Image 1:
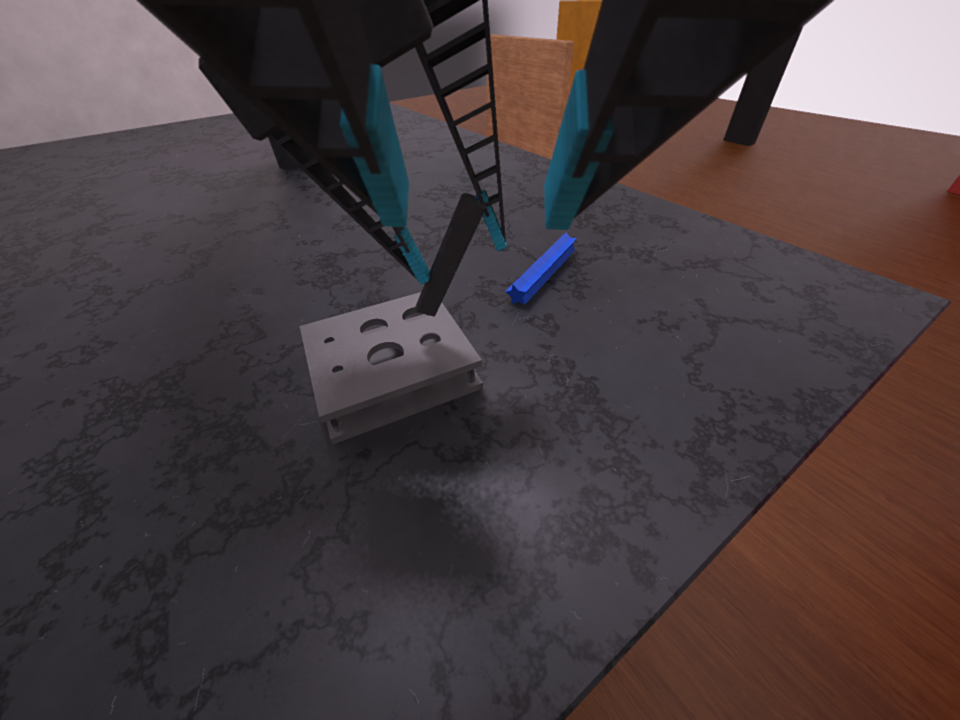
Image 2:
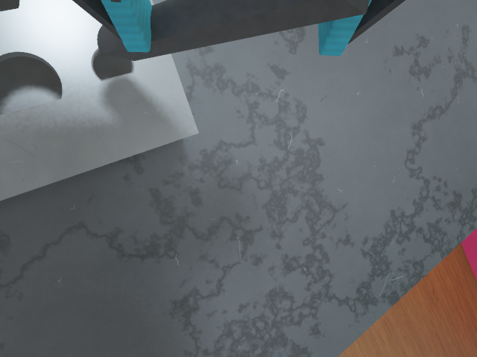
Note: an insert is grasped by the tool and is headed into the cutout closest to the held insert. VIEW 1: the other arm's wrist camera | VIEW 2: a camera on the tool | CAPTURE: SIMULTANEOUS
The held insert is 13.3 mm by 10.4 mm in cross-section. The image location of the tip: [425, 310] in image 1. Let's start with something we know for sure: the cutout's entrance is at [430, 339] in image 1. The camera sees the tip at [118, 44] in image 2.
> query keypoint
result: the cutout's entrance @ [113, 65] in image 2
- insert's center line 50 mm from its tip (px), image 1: [455, 242]
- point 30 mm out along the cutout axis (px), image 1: [424, 301]
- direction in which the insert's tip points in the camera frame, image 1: [-0.41, 0.63, 0.66]
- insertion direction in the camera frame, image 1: [0.03, 0.72, 0.69]
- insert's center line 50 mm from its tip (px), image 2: [245, 10]
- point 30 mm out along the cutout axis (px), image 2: [120, 37]
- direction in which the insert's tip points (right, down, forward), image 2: [-0.74, -0.10, 0.67]
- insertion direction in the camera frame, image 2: [-0.38, -0.02, 0.92]
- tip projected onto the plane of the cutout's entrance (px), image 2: [113, 65]
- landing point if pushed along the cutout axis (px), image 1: [430, 339]
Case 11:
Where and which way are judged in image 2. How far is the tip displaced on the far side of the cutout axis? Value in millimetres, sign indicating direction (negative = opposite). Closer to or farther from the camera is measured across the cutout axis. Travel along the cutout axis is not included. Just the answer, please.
-0.1
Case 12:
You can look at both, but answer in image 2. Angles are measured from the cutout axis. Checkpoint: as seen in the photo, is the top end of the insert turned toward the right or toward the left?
right
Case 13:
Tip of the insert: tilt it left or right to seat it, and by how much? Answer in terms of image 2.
Right by 26°
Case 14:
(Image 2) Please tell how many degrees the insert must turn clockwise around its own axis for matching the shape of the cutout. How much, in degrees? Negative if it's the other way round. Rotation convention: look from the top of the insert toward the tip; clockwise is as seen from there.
-19
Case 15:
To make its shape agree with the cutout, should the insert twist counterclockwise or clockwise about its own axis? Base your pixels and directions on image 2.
counterclockwise
